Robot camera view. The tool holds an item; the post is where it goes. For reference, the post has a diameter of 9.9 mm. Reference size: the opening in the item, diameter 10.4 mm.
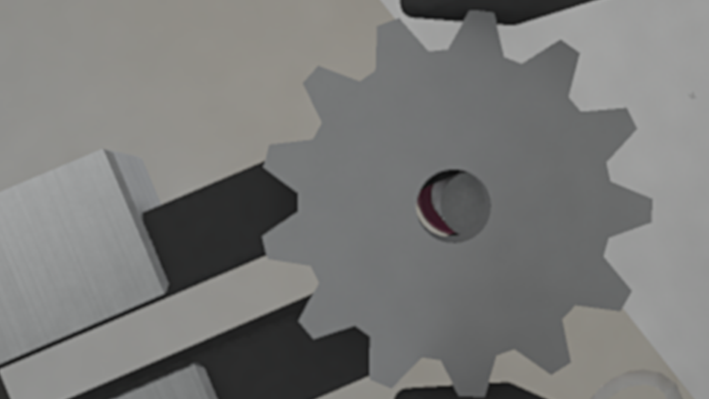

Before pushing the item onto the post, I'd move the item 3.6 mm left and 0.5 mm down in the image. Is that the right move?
Not yet. That move goes the wrong way. Shift the item 3.6 mm right and 0.5 mm down in the image. Then guide it straight on.
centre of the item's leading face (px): x=449, y=201
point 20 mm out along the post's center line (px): x=485, y=211

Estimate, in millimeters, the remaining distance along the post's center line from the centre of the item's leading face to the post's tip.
Can't tell exactly from nearly end-on: about 0 to 12 mm. A side view would settle it.
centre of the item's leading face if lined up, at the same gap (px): x=474, y=205
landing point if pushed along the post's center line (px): x=449, y=200
